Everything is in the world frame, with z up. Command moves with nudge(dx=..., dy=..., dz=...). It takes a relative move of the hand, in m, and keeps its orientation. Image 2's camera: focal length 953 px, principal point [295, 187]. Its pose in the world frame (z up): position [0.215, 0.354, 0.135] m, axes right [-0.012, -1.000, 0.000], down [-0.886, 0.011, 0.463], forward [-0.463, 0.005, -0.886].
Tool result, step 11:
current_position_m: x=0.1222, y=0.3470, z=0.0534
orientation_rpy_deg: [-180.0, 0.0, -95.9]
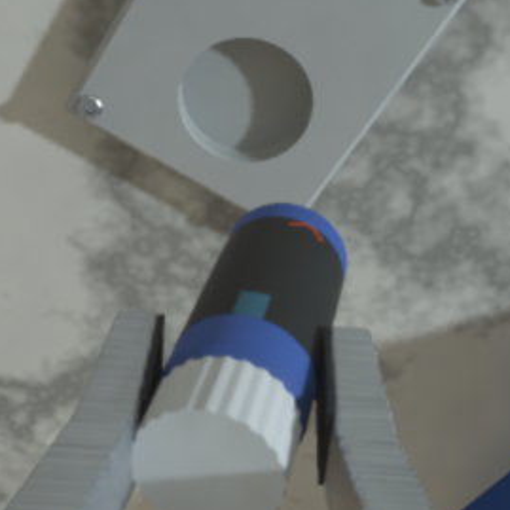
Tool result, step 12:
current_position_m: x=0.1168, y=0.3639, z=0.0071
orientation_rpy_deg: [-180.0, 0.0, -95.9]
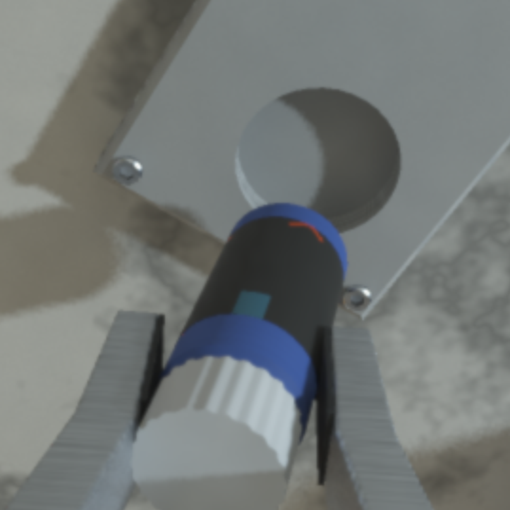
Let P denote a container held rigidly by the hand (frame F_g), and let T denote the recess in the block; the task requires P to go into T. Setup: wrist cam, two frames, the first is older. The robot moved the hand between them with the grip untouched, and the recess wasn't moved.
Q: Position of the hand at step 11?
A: x=0.1222, y=0.3470, z=0.0534
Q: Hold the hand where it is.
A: nudge(dx=0.0000, dy=0.0000, dz=0.0000)
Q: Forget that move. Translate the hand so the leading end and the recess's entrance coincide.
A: nudge(dx=0.0139, dy=-0.0061, dz=-0.0108)
